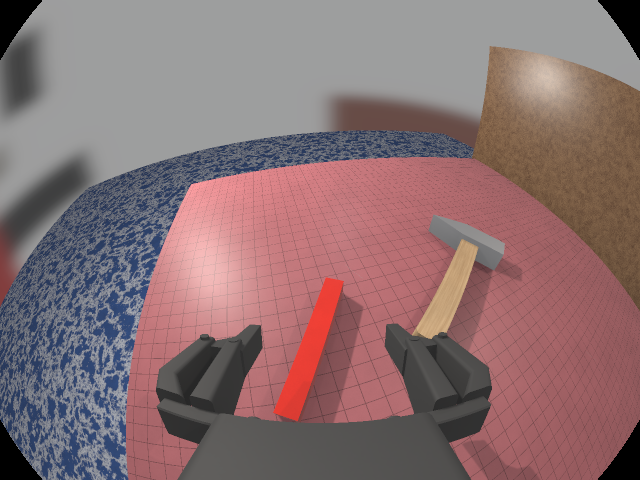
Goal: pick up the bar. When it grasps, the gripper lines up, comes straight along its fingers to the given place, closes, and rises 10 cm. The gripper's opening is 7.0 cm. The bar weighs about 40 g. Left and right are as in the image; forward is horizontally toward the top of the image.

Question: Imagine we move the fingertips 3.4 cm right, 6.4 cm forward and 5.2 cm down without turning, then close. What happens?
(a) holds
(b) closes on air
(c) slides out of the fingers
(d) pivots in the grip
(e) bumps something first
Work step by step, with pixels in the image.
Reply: Open fingertips: [322, 298] and [397, 296]
Their height above the table: 1.7 cm
Way in: a finger hits the bar at [315, 310].
Answer: e
